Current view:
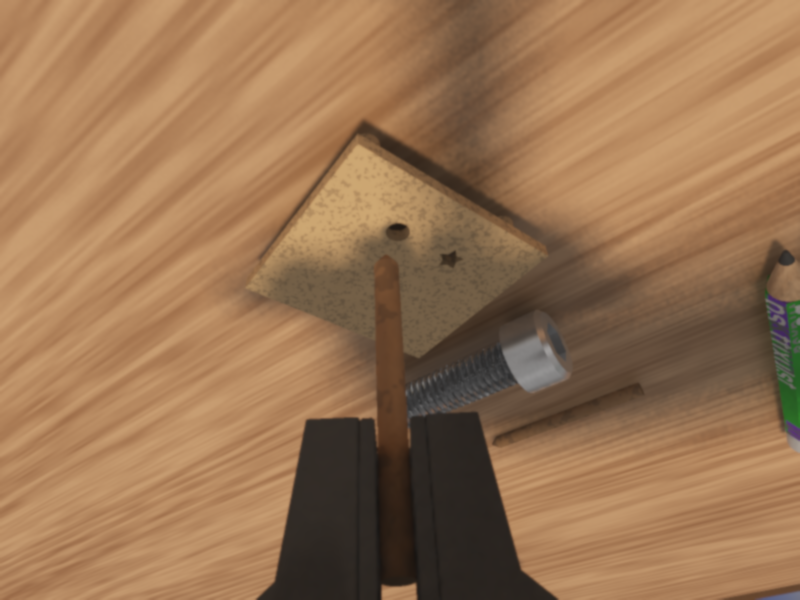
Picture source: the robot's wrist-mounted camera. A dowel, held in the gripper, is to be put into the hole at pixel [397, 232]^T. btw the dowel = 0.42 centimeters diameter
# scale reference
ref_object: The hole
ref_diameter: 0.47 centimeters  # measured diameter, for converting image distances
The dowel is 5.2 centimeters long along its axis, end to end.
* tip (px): (385, 256)
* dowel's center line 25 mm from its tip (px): (390, 378)
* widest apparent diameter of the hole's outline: 24 px
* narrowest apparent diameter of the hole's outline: 18 px
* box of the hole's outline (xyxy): [385, 222, 410, 241]
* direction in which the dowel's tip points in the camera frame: [-0.04, -0.75, 0.66]
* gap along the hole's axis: 10.6 mm
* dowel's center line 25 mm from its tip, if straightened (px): (390, 378)
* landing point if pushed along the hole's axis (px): (384, 216)
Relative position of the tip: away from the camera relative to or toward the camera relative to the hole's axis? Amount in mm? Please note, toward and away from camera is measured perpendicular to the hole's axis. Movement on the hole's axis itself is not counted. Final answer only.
4.1 mm toward
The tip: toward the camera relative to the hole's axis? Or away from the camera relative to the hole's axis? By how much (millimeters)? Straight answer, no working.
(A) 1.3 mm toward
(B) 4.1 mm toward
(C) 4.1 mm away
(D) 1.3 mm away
B
